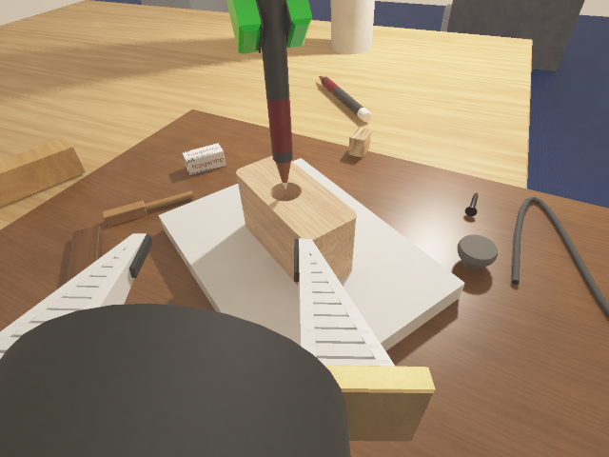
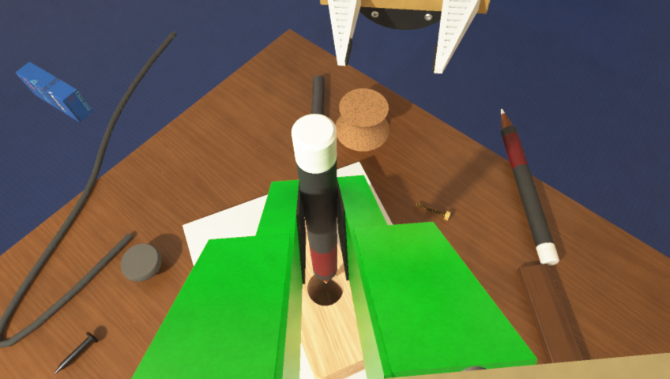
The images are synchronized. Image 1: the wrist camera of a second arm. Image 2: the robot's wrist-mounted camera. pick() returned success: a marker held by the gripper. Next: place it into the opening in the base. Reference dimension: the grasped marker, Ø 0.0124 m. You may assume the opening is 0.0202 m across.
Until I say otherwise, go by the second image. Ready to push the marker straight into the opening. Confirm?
Yes. It's lined up and straight, so push it straight in.
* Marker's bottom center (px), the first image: (285, 188)
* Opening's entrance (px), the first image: (285, 191)
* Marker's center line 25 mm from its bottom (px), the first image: (282, 154)
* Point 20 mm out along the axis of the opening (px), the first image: (283, 165)
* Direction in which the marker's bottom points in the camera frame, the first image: [0.03, 0.74, 0.67]
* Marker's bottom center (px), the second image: (326, 281)
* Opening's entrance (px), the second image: (325, 287)
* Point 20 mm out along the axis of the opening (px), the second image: (324, 276)
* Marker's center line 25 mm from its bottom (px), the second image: (325, 267)
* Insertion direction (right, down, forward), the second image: [0.00, 0.49, 0.87]
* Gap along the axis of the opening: 4 mm
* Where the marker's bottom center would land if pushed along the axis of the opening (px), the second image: (326, 284)
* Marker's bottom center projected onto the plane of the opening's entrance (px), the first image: (285, 193)
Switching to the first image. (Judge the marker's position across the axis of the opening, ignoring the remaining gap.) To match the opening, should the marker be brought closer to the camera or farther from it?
Farther
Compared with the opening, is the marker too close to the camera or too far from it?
Too close
